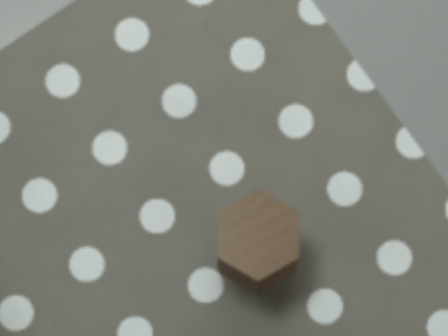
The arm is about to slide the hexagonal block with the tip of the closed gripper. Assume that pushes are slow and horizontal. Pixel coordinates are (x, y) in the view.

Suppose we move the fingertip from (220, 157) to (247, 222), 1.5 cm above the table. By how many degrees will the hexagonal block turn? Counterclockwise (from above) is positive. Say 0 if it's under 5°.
0
